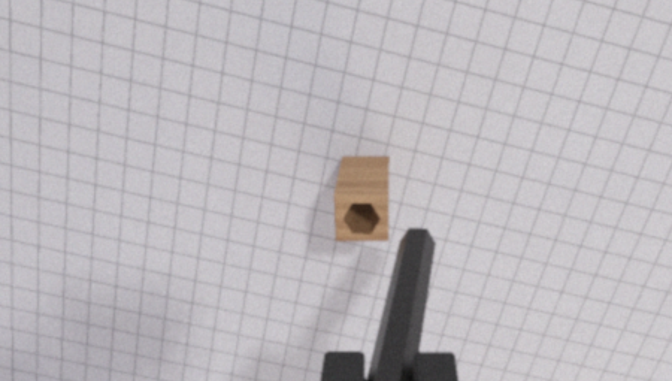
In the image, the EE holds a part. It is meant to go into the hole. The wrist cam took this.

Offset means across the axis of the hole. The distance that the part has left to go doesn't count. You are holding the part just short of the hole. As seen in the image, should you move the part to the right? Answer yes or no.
No
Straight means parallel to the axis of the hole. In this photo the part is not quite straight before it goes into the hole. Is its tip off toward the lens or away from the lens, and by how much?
Toward the lens, 5.9°
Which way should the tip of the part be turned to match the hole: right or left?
Left
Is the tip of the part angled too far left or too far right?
Too far right
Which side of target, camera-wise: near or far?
Far.
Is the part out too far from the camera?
Yes
